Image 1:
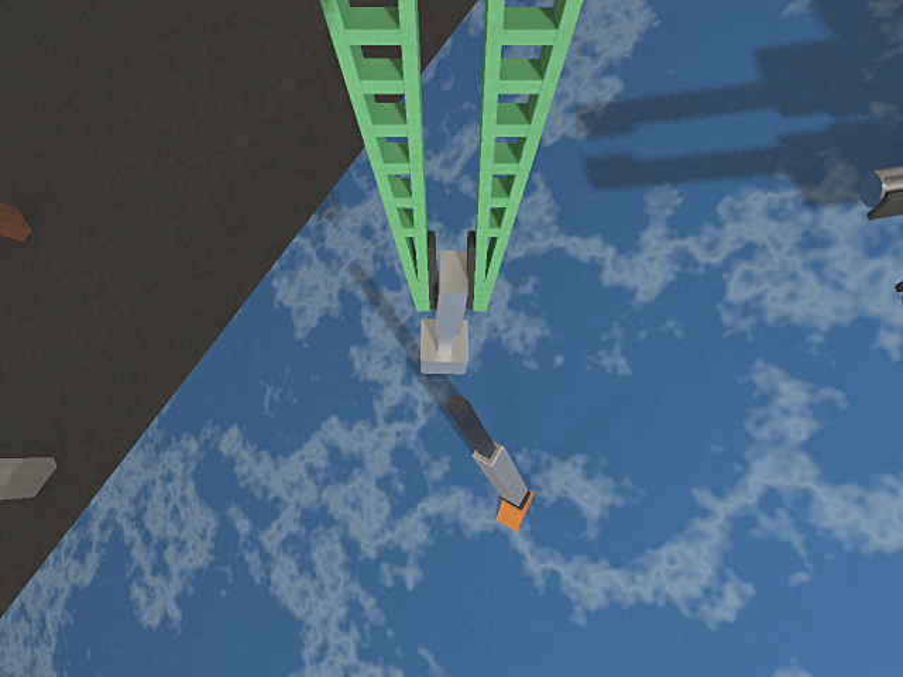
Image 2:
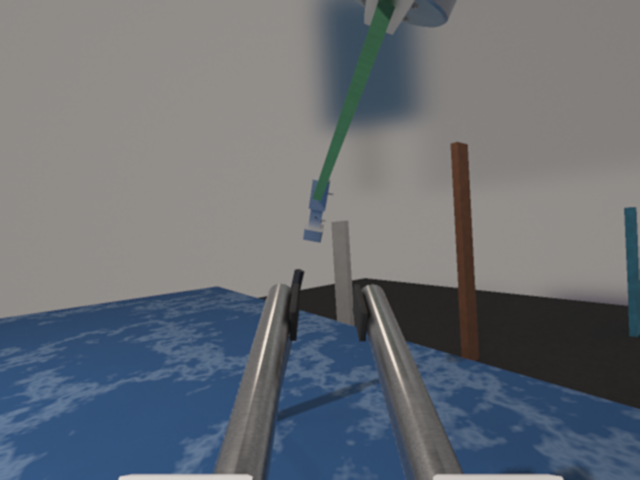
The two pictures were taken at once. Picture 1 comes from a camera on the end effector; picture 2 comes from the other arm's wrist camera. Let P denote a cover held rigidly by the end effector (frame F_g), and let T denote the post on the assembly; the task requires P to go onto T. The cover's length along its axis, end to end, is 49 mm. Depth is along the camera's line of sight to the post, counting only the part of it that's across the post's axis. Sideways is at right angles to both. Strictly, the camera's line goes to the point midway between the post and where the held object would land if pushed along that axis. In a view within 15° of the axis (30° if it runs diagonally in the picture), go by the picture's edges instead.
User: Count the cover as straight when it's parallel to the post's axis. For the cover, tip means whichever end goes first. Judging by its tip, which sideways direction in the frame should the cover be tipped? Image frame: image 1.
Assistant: Right
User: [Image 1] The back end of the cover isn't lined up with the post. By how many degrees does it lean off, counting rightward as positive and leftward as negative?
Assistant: +14.5°
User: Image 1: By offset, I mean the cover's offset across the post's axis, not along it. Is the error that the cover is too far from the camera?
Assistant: Yes
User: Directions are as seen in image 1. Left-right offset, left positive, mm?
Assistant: -5.1 mm
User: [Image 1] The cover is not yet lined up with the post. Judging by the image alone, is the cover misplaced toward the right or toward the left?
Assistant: Toward the right
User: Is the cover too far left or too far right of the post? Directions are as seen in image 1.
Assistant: right
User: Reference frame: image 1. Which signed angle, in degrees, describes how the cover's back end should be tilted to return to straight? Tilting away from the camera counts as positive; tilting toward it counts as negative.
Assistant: +11.3°
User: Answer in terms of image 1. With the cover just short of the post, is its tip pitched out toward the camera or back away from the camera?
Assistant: Back away from the camera
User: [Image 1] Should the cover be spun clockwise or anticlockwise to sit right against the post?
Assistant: clockwise
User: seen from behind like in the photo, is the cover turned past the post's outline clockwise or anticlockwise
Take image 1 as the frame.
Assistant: anticlockwise
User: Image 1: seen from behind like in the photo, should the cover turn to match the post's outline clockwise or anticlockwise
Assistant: clockwise
